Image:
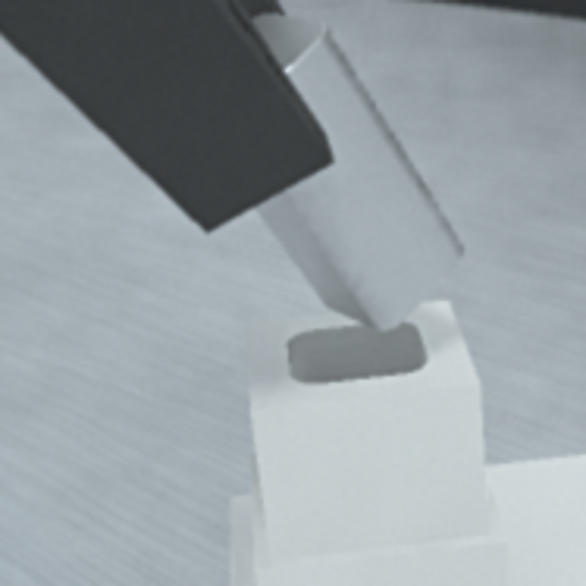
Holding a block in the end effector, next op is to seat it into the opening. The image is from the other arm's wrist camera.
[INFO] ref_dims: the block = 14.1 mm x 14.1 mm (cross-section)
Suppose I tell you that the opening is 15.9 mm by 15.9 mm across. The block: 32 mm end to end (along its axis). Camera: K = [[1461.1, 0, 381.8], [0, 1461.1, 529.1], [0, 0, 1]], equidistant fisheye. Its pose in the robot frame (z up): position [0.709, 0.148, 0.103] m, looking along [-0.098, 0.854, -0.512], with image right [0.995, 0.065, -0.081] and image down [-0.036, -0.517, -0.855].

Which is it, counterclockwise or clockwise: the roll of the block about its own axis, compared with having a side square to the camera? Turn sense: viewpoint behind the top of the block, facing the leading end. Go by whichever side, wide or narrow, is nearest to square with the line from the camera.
counterclockwise
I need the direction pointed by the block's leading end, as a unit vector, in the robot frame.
[0.37, 0.32, -0.87]
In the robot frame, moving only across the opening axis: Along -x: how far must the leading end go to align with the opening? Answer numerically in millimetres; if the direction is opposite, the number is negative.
+5.3
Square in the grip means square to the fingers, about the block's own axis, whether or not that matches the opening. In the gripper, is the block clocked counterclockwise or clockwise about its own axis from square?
counterclockwise
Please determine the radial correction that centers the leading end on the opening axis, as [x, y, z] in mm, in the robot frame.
[-5.3, 2.5, 0.0]
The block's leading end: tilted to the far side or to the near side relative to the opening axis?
far side
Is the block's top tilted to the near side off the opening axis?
yes
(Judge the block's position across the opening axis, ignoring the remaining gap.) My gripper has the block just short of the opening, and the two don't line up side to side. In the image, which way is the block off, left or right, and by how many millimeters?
Right, 5.0 mm
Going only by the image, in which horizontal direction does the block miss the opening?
Rightward
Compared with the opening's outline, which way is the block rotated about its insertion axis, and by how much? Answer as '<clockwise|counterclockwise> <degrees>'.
counterclockwise 31.6
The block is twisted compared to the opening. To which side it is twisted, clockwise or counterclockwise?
Counterclockwise
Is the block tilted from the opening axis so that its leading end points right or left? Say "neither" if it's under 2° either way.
right
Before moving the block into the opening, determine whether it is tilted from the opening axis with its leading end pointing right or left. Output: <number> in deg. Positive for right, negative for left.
+23.5
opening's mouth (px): (356, 351)
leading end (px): (393, 275)
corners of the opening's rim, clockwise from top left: (286, 333), (415, 318), (432, 371), (291, 387)
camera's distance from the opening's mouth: 17.1 cm
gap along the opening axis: 10.2 mm
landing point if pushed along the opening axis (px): (400, 357)
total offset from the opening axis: 5.8 mm
